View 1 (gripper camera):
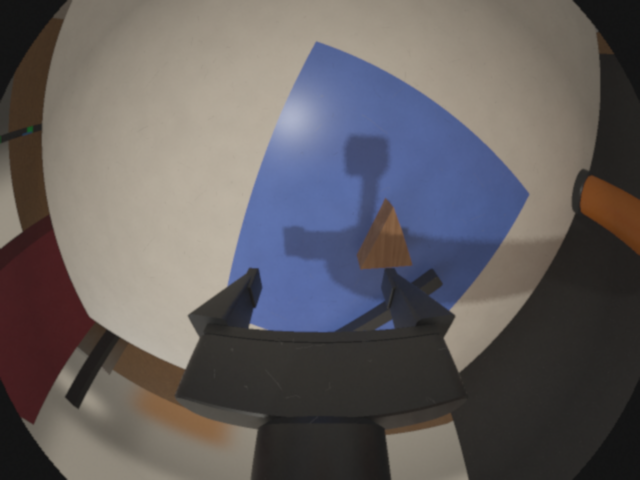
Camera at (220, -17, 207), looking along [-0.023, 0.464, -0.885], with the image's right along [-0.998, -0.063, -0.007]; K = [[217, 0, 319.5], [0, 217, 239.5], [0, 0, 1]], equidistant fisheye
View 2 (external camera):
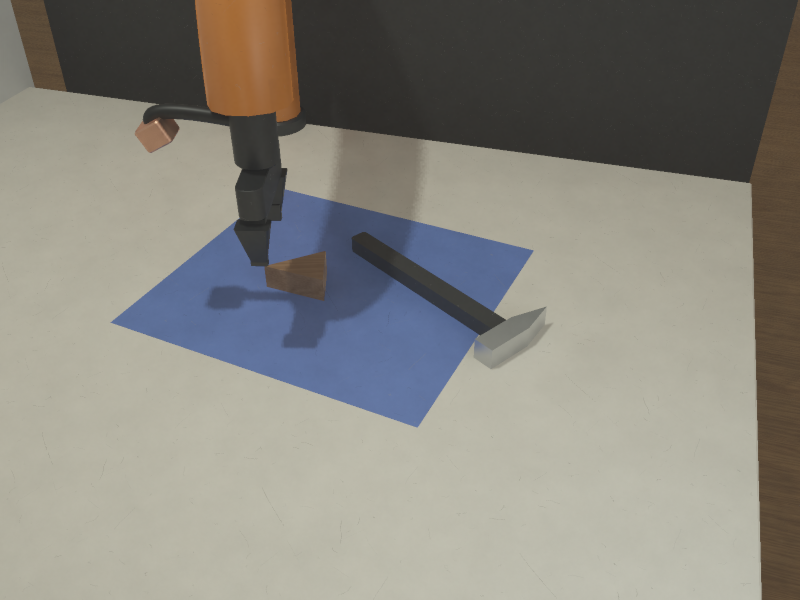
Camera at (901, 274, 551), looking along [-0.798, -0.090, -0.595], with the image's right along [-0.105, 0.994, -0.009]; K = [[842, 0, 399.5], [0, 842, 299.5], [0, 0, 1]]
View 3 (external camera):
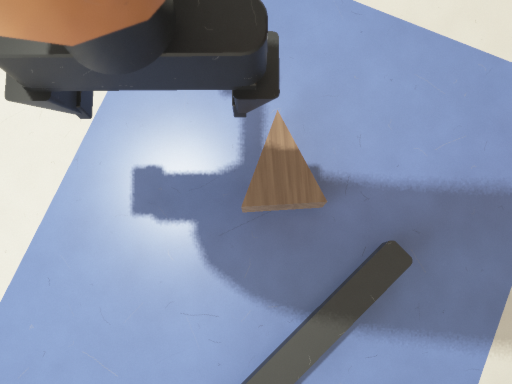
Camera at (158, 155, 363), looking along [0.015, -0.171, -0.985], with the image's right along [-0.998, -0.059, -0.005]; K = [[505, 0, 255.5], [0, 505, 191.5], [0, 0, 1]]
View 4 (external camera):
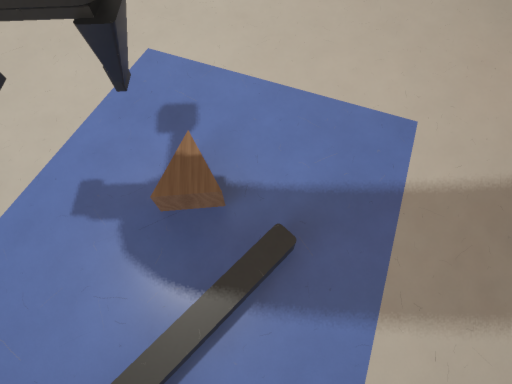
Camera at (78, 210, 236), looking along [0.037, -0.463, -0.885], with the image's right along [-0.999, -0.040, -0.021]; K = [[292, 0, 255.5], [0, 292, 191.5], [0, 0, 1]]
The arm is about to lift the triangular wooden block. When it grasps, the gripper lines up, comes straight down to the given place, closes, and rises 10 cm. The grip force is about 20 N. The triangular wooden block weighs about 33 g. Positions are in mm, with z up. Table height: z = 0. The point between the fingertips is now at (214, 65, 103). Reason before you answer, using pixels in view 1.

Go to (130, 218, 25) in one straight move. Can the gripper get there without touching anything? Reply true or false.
Path of the gripper's tip: (321, 279) to (375, 333)
Height above the table: 103 mm to 25 mm
Nothing is in the way.
Answer: true
